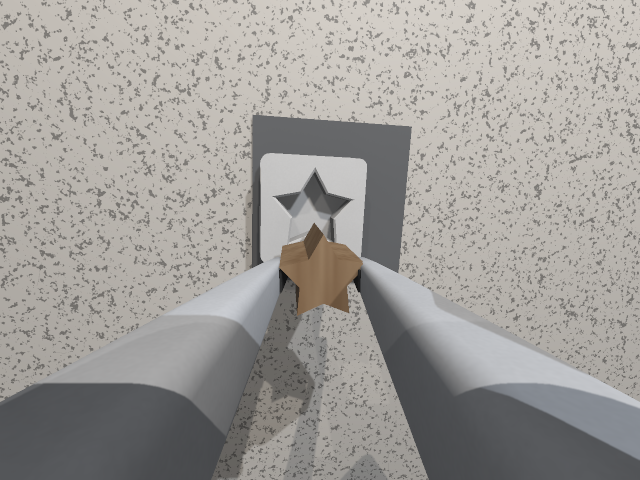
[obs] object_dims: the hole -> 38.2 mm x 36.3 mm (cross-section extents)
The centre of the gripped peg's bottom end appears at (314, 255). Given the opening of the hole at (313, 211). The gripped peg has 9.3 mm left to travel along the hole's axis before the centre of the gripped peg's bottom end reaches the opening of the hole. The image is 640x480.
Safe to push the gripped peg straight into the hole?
No. Roll the gripped peg 2 degrees clockwise, as seen from its tail end. Shift the gripped peg 20.5 mm toward the top of the picture. Then guide it straight in.
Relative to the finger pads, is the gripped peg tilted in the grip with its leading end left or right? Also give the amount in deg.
left, 6 degrees
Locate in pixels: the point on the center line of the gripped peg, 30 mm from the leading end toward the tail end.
(320, 272)
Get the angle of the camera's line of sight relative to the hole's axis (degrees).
6 degrees
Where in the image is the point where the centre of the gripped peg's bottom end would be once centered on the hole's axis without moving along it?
(315, 213)
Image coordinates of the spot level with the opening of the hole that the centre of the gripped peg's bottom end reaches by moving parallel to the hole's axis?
(312, 251)
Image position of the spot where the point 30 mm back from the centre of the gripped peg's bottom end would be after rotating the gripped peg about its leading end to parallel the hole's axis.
(321, 272)
